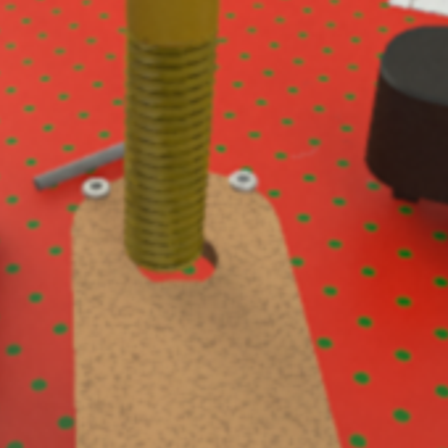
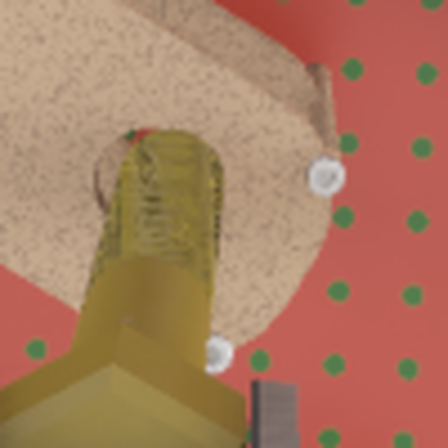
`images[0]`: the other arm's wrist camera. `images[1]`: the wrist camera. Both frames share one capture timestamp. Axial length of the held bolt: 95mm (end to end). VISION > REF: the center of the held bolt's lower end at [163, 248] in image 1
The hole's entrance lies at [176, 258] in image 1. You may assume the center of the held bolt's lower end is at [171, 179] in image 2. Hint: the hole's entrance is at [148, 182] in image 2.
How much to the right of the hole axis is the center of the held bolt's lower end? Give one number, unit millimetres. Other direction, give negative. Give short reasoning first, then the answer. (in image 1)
Tip at [163, 248], hole at [176, 258]
Gap along the axis ≈ 0.3 mm
Pushed straight in, it lands at [163, 249]
Its miss has a component of 13.3 px to the left
Scale that way ≈ 5.1 px/mm
Offset = 13.3 / 5.1 = 2.6 mm
So: -2.6

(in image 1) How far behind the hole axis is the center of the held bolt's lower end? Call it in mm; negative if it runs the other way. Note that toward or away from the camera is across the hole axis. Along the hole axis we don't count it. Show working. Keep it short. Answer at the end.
Image 1: tip at [163, 248], hole at [176, 258]
Image 2: tip at [171, 179], hole at [148, 182]
Let g be the gap along the axis, d the offset away from image 1's camera, and s the offset to the right in image 1
s ≈ -2.6 mm
In image 1 it looks 1.9 mm out along the axis: 0.73 g + 0.68 d + 0.01 s = 1.9
In image 2 it looks 3.3 mm across the axis (right is positive): 0.91 d - 0.41 s = 3.3
Solving: g = 0.4 mm, d = 2.5 mm
So: 2.5

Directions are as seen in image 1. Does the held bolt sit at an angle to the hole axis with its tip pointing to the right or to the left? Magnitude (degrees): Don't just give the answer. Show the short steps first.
Tip at [163, 248]
50 mm back along its center line: [171, 22]
If it were straight, that would be at [165, 24]
The difference has a component of 6.4 px to the right
At about 6.02 px/mm, that's 6.4 / 6.02 = 1.1 mm
Its back end leans asin(1.1 / 50) = 1° that way, so its tip points to the left
So: Left, 1°
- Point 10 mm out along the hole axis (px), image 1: [177, 219]
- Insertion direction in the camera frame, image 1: [0.03, 0.78, 0.62]
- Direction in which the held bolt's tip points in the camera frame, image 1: [0.01, 0.79, 0.61]
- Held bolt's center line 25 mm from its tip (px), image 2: [160, 241]
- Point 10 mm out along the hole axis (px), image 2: [143, 204]
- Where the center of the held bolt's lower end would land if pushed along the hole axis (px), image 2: [172, 178]

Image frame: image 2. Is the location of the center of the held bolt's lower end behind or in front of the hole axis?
In front

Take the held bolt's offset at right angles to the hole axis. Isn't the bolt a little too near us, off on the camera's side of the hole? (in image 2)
Yes
